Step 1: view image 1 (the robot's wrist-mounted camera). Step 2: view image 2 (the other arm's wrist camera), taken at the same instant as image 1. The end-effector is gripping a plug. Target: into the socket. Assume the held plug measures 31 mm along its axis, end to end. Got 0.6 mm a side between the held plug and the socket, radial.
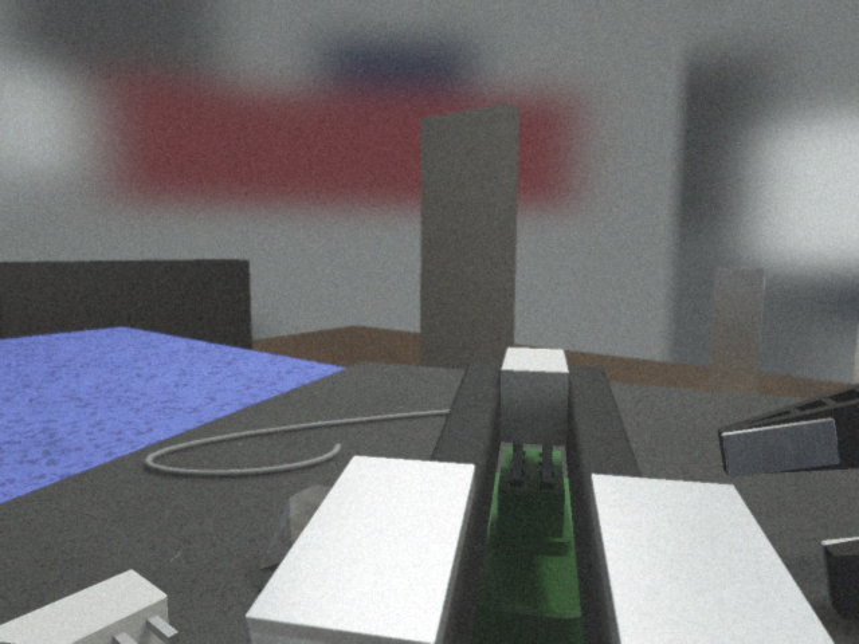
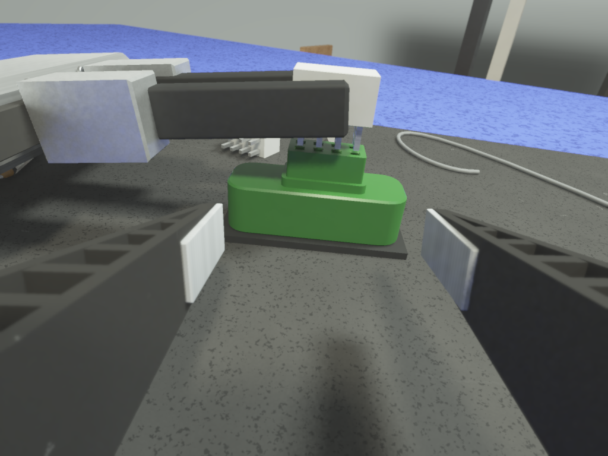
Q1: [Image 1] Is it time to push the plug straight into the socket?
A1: Yes. It's lined up and straight, so slide it straight in.
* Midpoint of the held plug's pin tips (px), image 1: x=532, y=462
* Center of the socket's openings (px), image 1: x=531, y=467
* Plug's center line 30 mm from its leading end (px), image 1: x=534, y=360
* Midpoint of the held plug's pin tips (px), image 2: x=328, y=144
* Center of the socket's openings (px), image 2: x=327, y=147
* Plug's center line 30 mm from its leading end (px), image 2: x=336, y=70
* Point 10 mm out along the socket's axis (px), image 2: x=329, y=124
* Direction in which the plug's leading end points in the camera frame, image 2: [-0.08, 0.86, 0.51]
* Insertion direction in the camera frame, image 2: [-0.08, 0.86, 0.51]
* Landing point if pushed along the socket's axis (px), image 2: x=327, y=147
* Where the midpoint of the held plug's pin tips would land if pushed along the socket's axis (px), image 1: x=532, y=467
